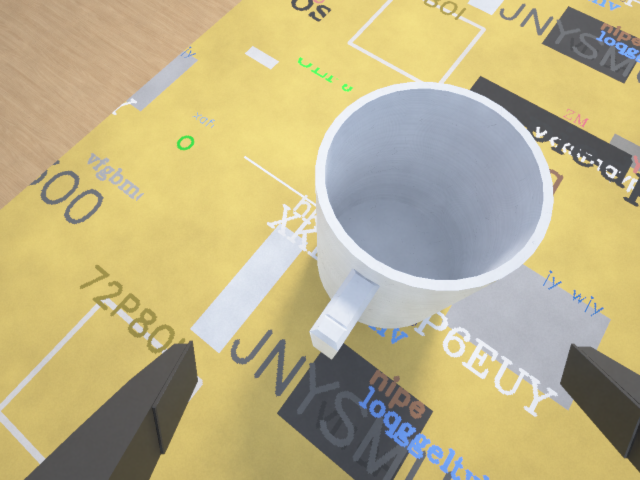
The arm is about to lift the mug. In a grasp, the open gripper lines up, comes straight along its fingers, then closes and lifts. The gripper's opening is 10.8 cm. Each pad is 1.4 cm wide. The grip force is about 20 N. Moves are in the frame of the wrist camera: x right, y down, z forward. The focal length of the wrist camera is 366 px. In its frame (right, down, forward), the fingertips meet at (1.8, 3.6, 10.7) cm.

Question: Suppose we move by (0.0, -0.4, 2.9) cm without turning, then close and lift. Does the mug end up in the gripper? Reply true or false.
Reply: true
